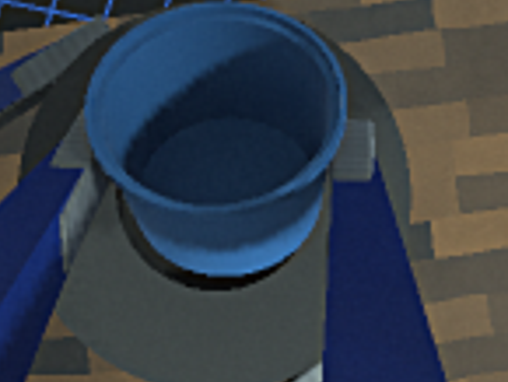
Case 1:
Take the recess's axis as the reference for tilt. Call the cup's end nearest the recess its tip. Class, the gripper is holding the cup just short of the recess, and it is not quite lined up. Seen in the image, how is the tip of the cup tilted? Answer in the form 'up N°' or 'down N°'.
down 27°
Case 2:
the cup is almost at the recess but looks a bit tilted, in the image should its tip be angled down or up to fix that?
its tip should be angled up.
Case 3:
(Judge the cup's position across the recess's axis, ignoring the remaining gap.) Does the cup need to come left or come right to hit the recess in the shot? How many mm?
Left, 3.7 mm
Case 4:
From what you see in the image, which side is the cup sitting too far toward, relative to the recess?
The right
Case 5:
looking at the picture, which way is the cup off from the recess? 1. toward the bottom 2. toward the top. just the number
1
